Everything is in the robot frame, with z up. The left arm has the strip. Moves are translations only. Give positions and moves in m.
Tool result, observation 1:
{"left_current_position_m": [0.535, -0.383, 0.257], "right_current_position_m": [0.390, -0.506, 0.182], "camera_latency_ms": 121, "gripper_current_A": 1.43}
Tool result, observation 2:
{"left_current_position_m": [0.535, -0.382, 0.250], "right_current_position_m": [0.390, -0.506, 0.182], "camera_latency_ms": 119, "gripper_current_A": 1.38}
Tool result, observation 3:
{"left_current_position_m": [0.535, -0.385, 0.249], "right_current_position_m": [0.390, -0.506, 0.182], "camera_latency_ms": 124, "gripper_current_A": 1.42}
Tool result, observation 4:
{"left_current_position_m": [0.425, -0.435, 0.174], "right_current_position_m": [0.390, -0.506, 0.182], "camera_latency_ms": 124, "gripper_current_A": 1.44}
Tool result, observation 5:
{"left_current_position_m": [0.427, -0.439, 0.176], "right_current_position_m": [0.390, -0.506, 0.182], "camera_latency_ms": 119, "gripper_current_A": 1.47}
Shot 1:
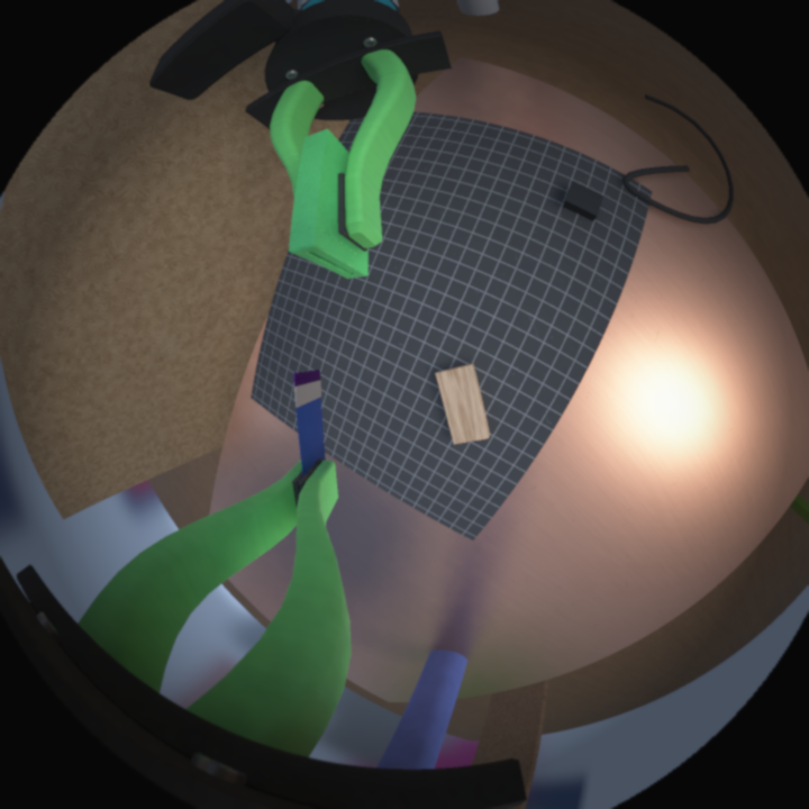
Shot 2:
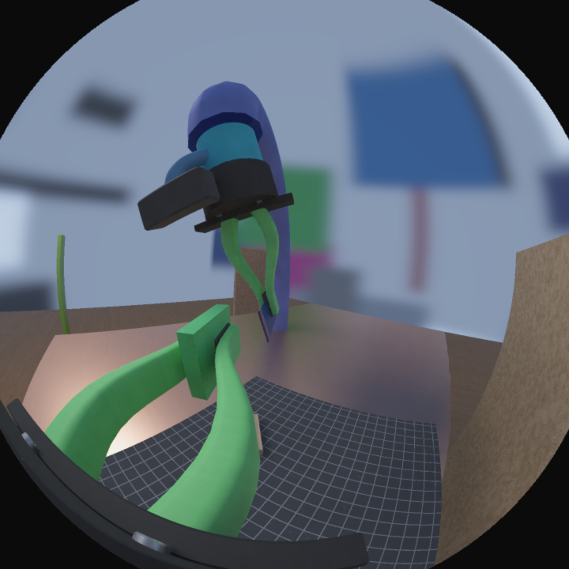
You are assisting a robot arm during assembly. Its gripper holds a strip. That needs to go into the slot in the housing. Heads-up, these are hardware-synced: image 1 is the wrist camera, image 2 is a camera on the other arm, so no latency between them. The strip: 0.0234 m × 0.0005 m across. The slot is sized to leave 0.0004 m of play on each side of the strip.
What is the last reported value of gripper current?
1.47 A
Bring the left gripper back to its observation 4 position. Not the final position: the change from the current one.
[-0.002, 0.004, -0.002]
